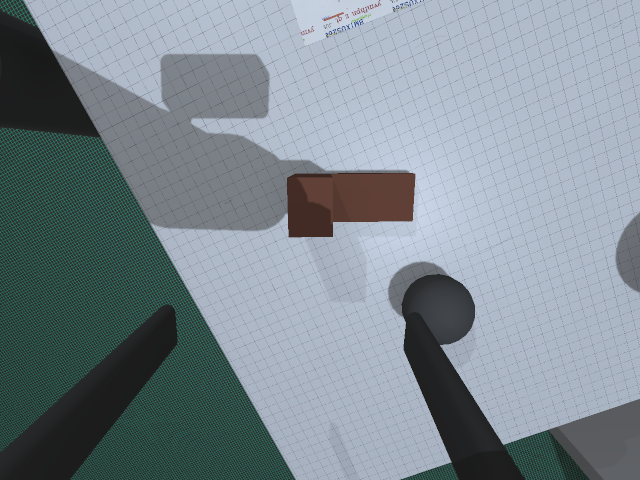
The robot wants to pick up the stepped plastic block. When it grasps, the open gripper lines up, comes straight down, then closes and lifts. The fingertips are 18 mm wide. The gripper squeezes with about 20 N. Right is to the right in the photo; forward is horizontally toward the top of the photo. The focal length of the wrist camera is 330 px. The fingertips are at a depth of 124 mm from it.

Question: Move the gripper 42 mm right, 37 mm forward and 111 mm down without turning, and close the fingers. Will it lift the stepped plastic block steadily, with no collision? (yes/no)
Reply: no

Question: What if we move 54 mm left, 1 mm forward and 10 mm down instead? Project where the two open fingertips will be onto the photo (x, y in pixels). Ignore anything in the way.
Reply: (55, 310) and (264, 316)

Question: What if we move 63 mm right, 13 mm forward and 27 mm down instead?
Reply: (341, 270) and (531, 276)

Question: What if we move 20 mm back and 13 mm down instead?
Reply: (195, 351) and (393, 357)
